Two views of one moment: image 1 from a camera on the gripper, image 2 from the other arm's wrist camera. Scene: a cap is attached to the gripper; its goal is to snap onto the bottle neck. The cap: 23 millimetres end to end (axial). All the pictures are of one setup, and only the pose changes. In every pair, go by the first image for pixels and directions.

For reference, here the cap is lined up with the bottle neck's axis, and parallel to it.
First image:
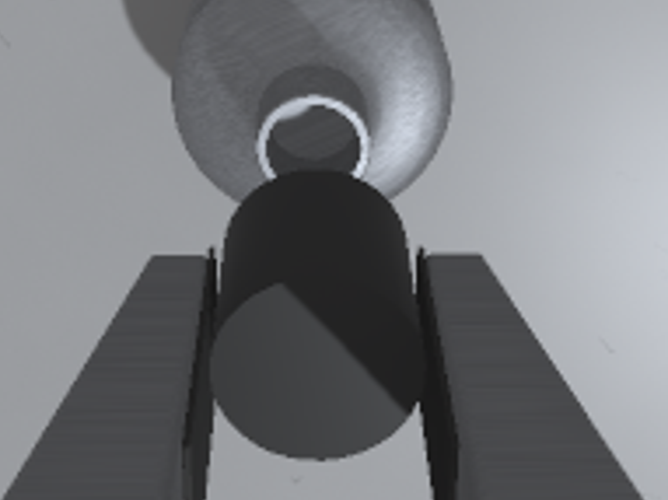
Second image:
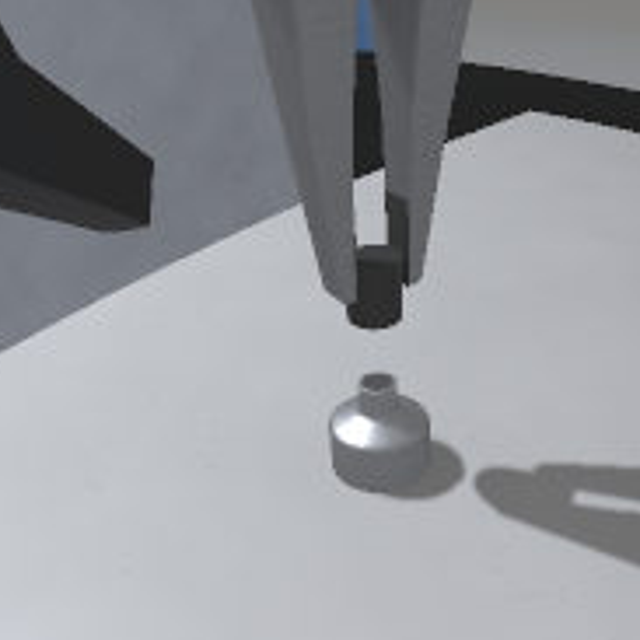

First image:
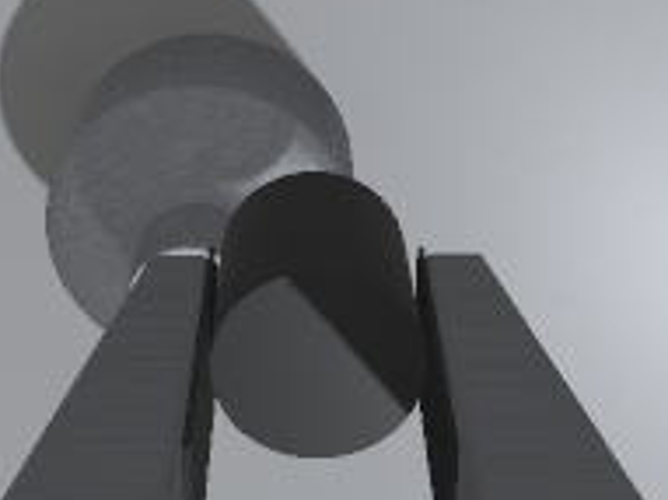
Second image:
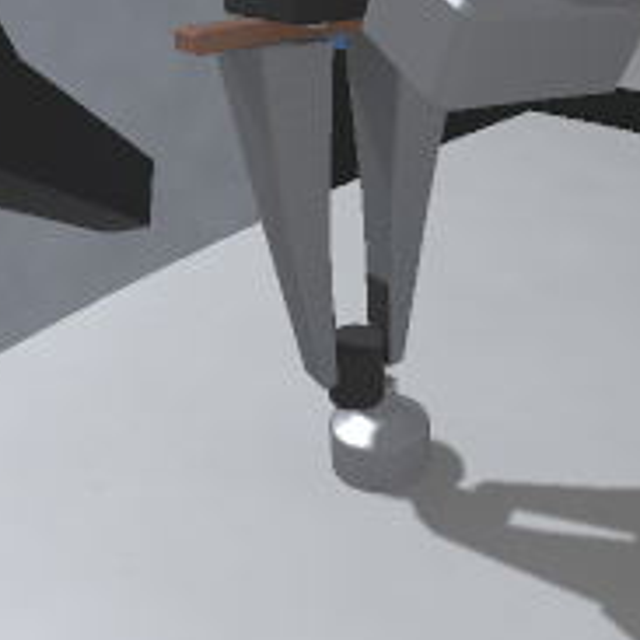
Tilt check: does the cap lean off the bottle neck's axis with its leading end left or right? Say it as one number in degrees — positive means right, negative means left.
-1
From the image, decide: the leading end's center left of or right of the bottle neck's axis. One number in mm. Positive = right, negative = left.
12.5
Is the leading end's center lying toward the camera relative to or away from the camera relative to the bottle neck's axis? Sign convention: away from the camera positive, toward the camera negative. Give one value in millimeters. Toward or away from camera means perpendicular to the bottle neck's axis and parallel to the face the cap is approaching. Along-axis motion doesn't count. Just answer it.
-9.2
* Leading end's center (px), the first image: [313, 254]
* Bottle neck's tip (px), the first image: [190, 304]

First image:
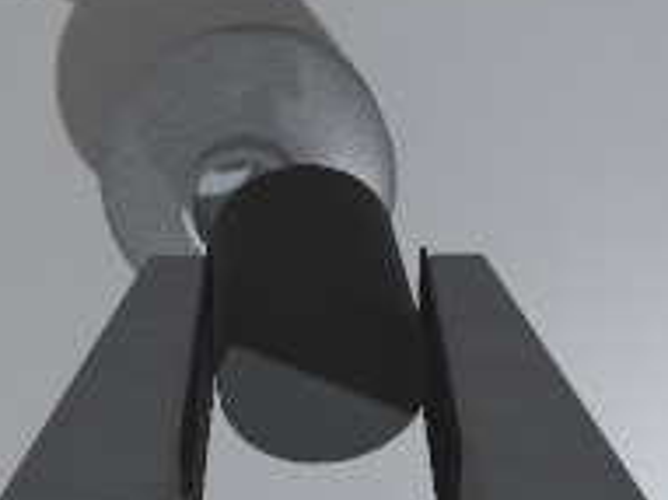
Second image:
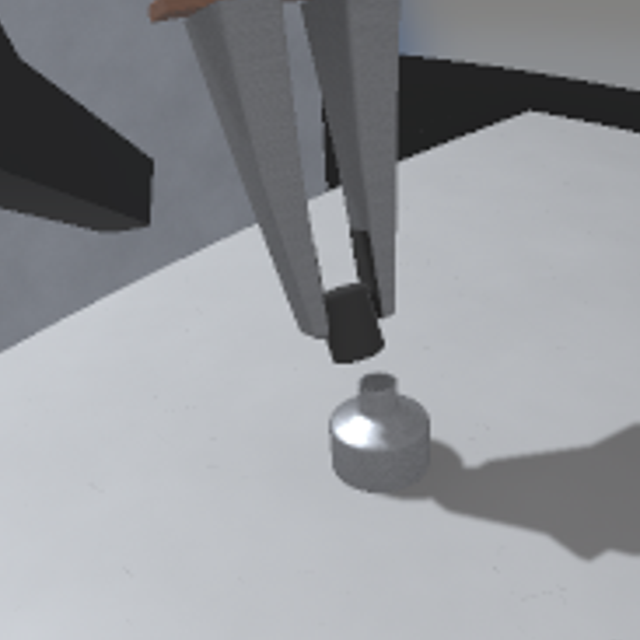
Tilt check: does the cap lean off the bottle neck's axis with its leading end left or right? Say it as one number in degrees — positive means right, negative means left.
-5
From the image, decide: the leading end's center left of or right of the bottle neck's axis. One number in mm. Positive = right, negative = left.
6.7
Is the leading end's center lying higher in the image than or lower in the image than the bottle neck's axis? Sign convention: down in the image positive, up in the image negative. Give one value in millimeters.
0.4
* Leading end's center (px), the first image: [301, 243]
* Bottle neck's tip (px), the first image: [242, 211]

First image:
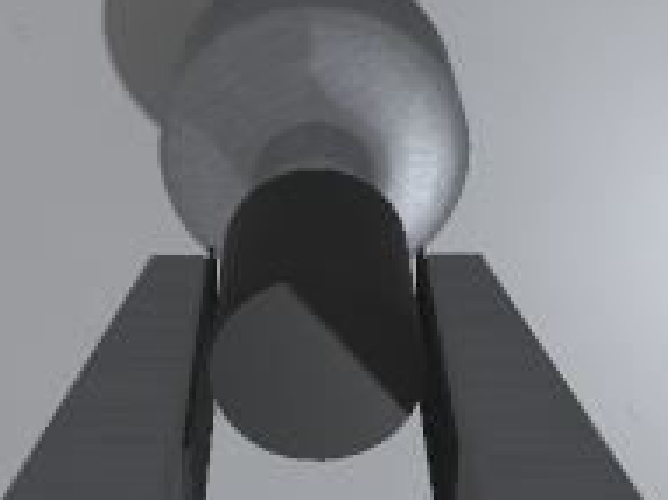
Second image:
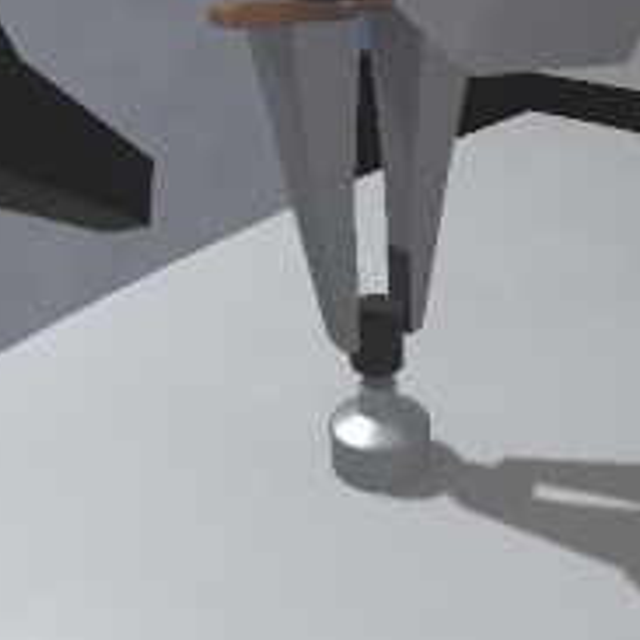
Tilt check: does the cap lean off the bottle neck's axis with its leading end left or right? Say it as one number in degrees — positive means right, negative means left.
0
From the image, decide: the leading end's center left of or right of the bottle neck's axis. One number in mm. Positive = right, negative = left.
0.0
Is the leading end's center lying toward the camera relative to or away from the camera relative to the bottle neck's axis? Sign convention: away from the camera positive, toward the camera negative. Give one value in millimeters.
-0.4
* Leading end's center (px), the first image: [315, 251]
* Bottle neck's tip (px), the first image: [315, 220]
